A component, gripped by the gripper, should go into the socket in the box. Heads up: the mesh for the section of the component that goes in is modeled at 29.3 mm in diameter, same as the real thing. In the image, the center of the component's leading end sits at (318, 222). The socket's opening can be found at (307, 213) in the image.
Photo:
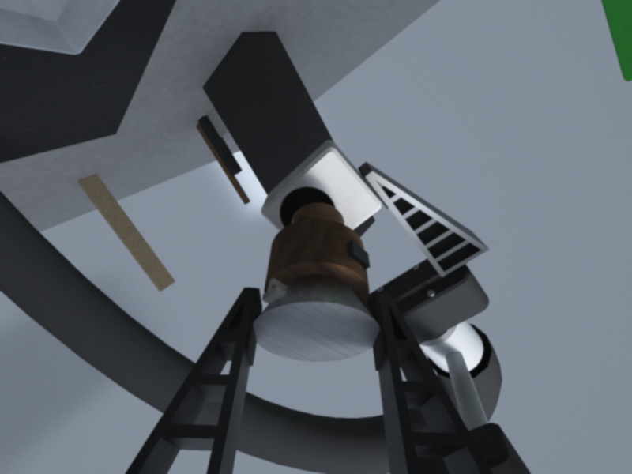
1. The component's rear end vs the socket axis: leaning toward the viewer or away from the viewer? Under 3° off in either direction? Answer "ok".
away
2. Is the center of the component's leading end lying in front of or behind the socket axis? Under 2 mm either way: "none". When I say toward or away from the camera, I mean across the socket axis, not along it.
behind
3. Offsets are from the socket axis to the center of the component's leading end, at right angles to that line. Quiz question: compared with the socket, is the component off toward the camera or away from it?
Away from it
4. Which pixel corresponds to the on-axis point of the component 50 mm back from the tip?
(316, 299)
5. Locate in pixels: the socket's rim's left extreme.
(281, 212)
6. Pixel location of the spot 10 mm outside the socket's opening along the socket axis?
(307, 221)
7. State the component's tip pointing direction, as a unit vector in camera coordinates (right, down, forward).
[0.02, -0.72, 0.70]
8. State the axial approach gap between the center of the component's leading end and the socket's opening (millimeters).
5.2 mm
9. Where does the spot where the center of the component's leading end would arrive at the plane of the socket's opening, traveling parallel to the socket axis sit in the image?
(318, 218)
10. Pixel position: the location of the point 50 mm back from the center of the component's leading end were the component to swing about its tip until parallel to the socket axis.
(317, 272)
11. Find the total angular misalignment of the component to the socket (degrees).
18°
